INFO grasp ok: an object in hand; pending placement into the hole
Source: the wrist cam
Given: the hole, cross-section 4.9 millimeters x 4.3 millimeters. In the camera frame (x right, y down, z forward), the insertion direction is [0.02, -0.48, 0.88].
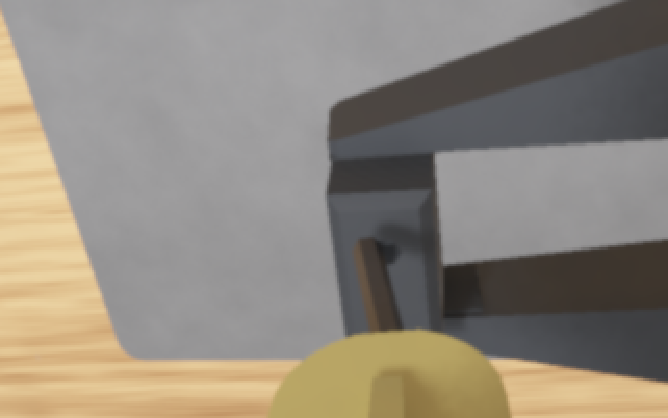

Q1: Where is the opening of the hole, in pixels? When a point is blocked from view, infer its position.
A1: (384, 252)
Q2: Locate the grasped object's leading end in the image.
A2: (366, 247)
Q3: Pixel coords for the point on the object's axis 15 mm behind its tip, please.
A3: (382, 311)
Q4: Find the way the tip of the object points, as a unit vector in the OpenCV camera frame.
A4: [-0.16, -0.40, 0.90]
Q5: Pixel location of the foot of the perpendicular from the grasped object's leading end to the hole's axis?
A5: (382, 278)
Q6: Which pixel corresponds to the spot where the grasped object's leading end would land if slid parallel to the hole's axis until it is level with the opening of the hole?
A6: (369, 223)
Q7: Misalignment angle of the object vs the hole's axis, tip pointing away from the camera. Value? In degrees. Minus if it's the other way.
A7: 6
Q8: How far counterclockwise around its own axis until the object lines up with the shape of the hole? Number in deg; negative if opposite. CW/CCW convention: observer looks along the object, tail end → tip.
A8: 0
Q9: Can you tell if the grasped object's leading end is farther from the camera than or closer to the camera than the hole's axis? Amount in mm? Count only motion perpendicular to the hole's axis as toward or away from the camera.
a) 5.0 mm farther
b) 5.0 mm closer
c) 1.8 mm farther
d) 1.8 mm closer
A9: b
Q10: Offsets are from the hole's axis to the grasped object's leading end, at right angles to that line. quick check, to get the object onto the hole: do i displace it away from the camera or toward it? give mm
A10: away from the camera, 5.0 mm
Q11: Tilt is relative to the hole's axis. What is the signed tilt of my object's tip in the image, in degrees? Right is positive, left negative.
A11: -10°
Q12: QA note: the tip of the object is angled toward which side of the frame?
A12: Left
